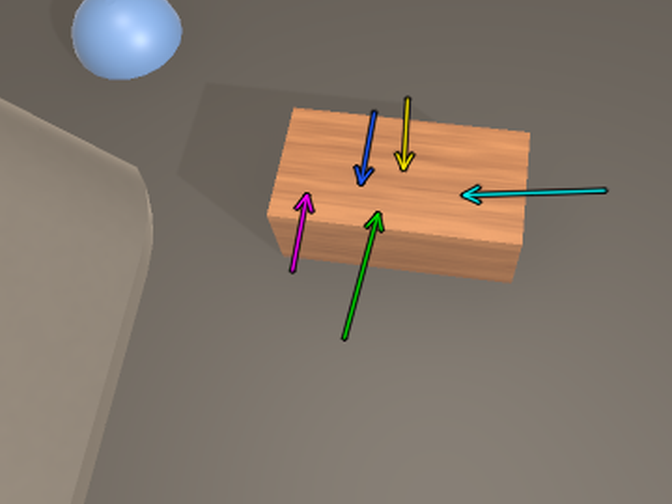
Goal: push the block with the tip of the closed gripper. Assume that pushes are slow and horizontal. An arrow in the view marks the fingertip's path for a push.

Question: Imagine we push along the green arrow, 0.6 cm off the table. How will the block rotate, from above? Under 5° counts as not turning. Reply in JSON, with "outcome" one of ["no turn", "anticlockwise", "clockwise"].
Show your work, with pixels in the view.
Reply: The push goes from (344, 338) to (378, 213).
In the view, it goes mostly up.
The center of mass is at (403, 196). Projected to the push's height, it's at (403, 209).
The push's line passes left of the center of mass.
Pushing up, left of the center of mass, turns it clockwise.
Answer: {"outcome": "clockwise"}
